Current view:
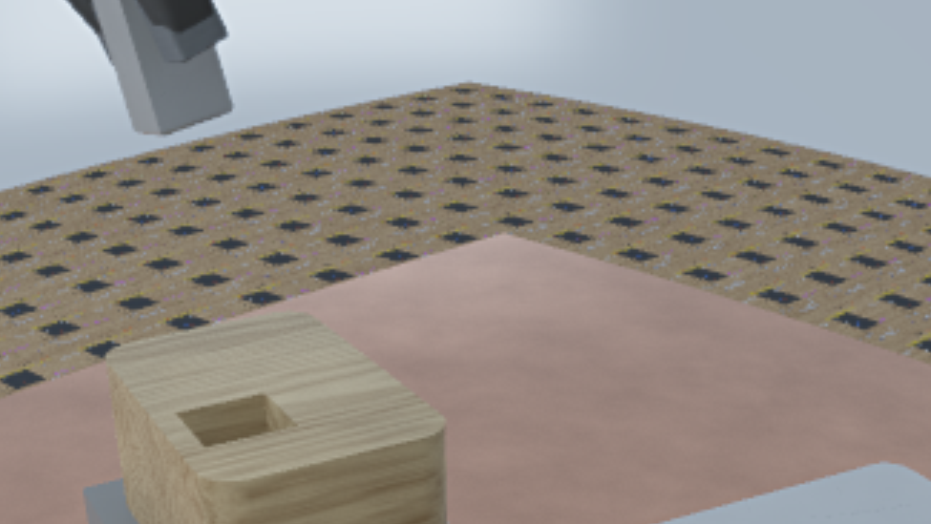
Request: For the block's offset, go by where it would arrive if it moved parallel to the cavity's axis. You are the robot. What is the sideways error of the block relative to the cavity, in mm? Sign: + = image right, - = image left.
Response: -4.4 mm
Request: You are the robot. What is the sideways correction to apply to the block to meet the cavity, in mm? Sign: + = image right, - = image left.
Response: +4.4 mm
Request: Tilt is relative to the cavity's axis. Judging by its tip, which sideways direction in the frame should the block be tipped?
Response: Left
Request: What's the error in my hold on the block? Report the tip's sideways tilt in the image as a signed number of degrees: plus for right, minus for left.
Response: 11°
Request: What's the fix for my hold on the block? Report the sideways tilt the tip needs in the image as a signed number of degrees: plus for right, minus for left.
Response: -11°
